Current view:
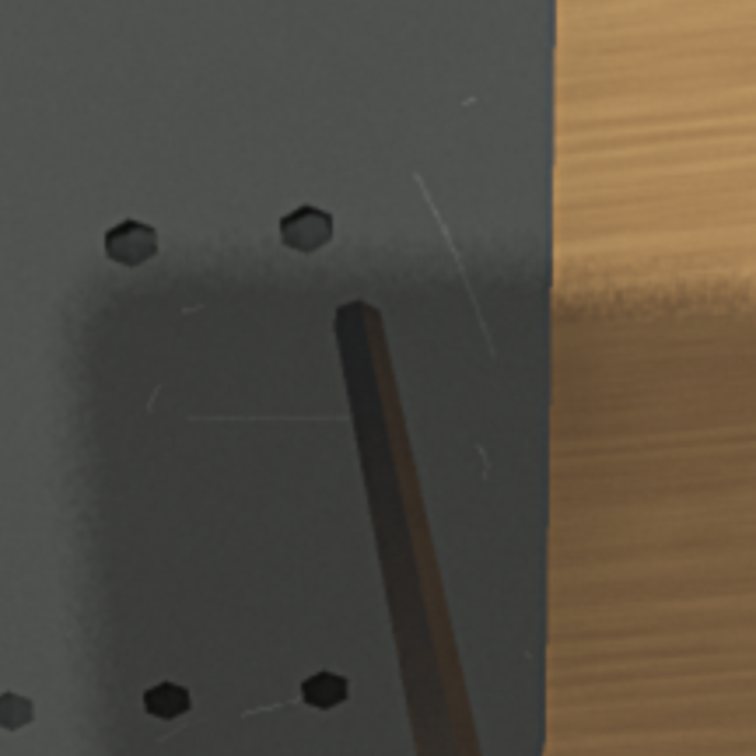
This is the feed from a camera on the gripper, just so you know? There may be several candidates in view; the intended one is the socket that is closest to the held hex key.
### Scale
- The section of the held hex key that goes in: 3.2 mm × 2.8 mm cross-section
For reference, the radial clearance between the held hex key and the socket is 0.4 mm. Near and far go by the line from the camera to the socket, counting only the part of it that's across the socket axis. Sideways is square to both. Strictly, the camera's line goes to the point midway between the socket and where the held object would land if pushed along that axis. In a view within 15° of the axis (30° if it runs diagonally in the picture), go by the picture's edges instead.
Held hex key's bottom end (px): [356, 316]
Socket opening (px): [306, 229]
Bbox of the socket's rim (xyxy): [280, 205, 332, 253]
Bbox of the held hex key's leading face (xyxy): [333, 297, 379, 333]
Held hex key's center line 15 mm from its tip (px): [396, 505]
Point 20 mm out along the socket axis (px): [374, 435]
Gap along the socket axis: 8.0 mm
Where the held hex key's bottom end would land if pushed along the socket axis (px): [330, 241]
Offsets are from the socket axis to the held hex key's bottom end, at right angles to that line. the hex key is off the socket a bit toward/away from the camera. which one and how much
away, 1.5 mm
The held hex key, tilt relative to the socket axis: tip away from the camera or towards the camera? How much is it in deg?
4° towards
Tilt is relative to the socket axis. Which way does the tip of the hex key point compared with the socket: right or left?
Right
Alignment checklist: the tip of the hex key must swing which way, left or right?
left
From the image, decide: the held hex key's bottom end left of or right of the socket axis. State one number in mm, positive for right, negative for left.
1.3
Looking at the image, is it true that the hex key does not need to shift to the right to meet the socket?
Yes
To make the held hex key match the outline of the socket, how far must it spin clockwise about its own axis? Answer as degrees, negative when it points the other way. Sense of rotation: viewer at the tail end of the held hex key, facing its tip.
-6
